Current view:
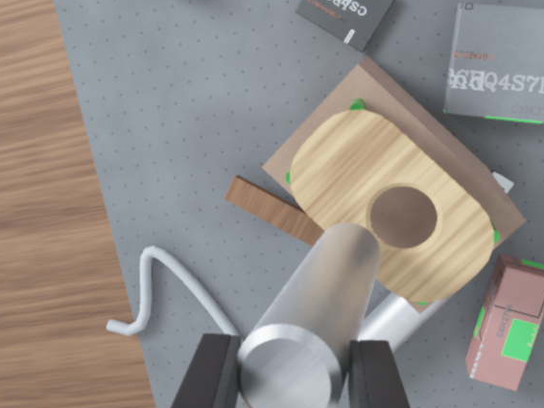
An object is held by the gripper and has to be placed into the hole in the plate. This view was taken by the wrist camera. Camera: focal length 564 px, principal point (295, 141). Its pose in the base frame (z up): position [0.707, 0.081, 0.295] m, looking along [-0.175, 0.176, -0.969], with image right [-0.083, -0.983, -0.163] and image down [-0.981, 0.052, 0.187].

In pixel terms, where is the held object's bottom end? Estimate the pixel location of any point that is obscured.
(349, 252)
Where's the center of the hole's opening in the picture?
(403, 219)
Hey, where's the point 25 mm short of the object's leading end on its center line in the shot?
(337, 275)
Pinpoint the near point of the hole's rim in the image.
(406, 187)
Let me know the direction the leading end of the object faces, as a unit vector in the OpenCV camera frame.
[0.24, -0.10, 0.97]
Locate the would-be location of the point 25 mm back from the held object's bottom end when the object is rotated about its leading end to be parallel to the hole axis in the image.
(343, 282)
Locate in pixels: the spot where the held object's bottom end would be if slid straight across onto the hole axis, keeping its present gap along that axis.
(403, 221)
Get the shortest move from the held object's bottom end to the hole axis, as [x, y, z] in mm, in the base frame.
[10.9, -19.3, 0.0]
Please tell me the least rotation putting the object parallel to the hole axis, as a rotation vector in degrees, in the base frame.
[4, -5, 0]
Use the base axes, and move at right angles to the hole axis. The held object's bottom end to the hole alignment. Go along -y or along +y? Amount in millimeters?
19.3 mm -y
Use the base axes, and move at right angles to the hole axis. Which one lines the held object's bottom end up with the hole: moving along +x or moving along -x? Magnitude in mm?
10.9 mm +x
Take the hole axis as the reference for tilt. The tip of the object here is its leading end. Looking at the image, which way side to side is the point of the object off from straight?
Right
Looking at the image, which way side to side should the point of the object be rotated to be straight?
Left
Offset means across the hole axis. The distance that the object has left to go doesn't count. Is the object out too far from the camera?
Yes
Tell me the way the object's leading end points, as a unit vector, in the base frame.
[-0.09, -0.07, -0.99]
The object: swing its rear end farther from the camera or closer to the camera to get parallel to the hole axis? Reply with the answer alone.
Farther
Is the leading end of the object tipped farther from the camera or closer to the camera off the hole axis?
Farther
